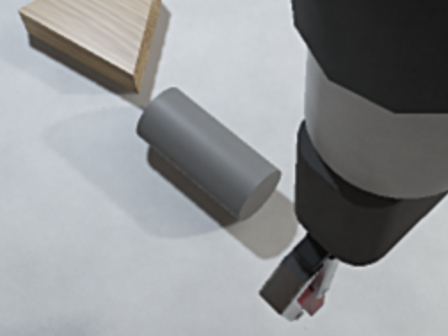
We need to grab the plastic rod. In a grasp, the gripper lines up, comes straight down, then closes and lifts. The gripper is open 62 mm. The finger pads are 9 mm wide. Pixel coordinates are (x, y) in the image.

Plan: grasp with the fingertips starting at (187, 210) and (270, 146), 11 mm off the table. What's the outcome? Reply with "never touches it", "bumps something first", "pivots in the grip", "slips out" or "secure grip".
secure grip
